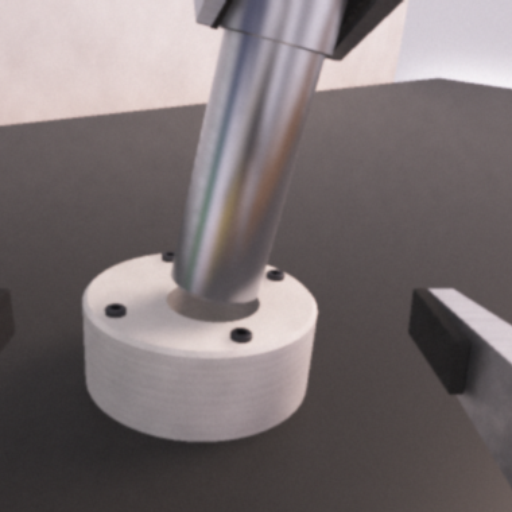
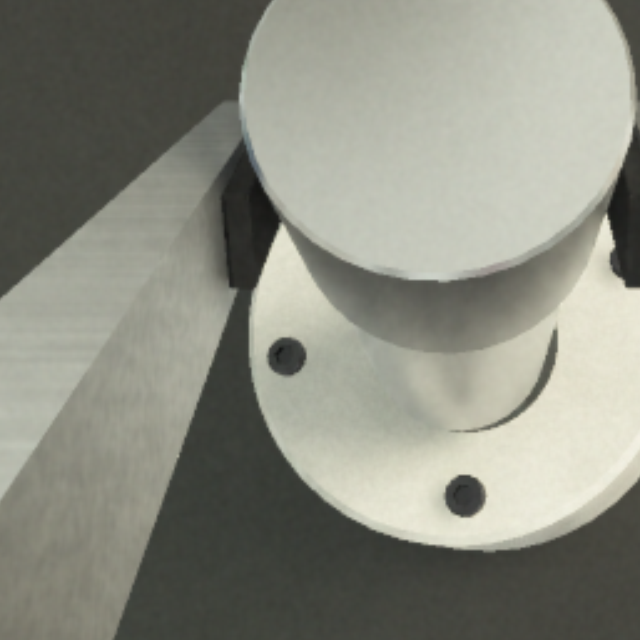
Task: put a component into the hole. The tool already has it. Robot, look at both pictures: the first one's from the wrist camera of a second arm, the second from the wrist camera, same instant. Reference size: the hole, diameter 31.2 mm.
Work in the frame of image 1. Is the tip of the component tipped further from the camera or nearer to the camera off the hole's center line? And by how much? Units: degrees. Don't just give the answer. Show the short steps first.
If it were straight, the component would be seen about 65° from end-on
It's seen about 69° from end-on
Its top leans 69 - 65 = 4° further from the camera, so its tip points nearer to the camera
Final answer: 4° nearer
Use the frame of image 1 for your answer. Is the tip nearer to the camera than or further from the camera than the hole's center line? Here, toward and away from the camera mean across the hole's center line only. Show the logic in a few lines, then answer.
Image 1: tip at [213, 288], hole at [213, 300]
Image 2: tip at [458, 343], hole at [469, 341]
Let g be the gap along the axis, d the offset away from image 1's camera, and s the offset to the right in image 1
s ≈ -0.3 mm
In image 1 it looks 3.9 mm out along the axis: 0.9 g + 0.44 d = 3.9
In image 2 it looks -1.6 mm across the axis (right is positive): 0.9 d + 0.43 s = -1.6
Solving: g = 5.1 mm, d = -1.6 mm
Final answer: Nearer
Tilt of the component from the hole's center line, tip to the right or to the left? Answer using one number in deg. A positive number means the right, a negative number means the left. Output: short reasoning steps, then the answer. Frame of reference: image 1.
Tip at [213, 288]
50 mm back along its center line: [251, 134]
If it were straight, that would be at [222, 132]
The difference has a component of 29.1 px to the right
At about 3.42 px/mm, that's 29.1 / 3.42 = 8.5 mm
Its top leans asin(8.5 / 50) = 10° that way, so its tip points to the left
Final answer: -10
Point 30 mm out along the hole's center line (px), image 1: [218, 213]
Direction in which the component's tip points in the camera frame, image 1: [-0.24, 0.89, 0.39]
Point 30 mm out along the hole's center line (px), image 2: [431, 301]
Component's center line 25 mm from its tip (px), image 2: [455, 310]
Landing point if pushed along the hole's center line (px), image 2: [464, 349]
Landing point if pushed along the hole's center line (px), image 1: [212, 302]
